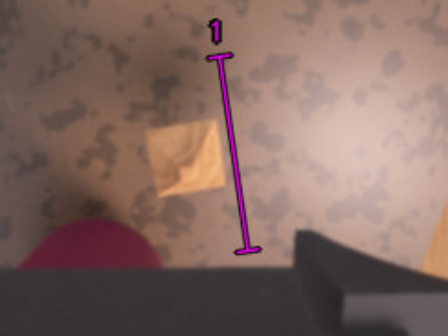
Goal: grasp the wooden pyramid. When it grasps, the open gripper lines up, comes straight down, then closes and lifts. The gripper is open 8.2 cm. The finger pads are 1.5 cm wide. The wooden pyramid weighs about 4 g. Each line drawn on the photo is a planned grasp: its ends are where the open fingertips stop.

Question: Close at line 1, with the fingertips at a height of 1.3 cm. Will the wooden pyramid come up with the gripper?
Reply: No
